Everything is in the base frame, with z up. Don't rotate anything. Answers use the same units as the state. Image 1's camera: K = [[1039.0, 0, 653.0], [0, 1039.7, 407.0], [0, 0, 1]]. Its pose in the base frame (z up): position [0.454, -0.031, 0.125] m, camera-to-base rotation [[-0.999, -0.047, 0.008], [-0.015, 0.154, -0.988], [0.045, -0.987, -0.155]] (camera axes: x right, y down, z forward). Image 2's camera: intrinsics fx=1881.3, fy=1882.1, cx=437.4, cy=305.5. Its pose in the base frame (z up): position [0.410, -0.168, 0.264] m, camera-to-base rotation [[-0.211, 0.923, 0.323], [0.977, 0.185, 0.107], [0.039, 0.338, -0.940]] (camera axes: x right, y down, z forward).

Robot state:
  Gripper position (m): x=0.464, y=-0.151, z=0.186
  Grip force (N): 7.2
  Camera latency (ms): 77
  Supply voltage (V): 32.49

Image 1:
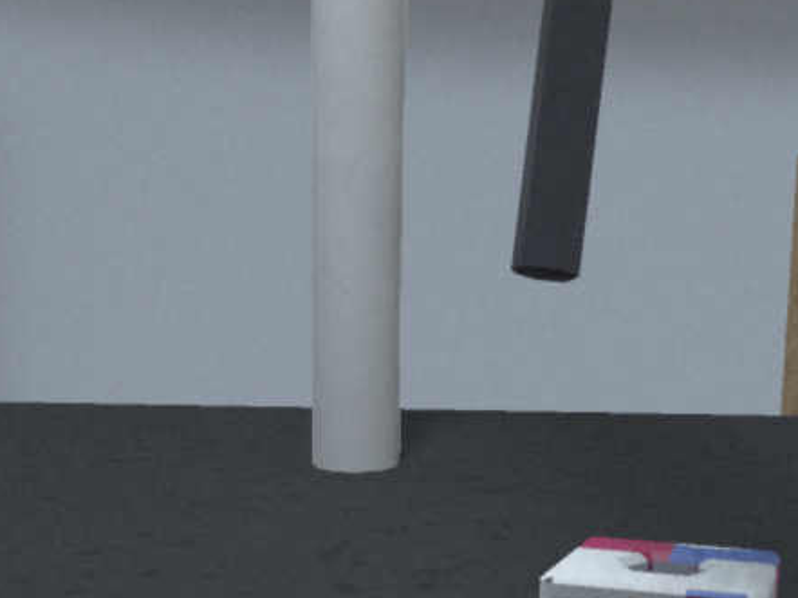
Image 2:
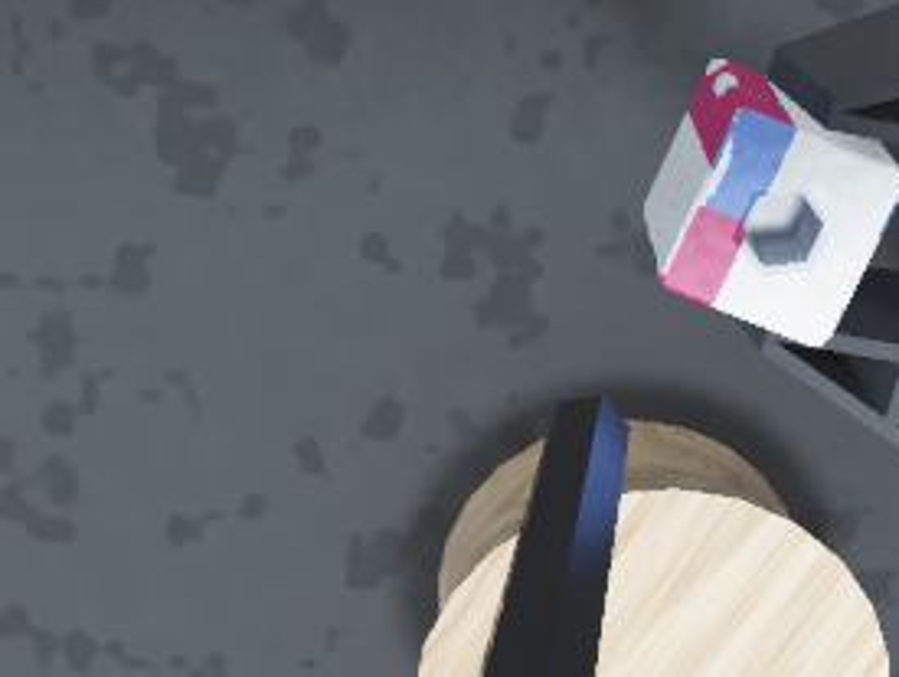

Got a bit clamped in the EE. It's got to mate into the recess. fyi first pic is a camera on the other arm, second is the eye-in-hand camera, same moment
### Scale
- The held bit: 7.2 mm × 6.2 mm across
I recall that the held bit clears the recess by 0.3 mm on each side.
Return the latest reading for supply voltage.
32.49 V
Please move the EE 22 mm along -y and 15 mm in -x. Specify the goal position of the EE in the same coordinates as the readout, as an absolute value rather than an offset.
x=0.449, y=-0.173, z=0.186
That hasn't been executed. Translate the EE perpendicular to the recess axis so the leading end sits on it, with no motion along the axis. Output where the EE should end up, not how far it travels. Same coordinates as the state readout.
x=0.450, y=-0.135, z=0.187
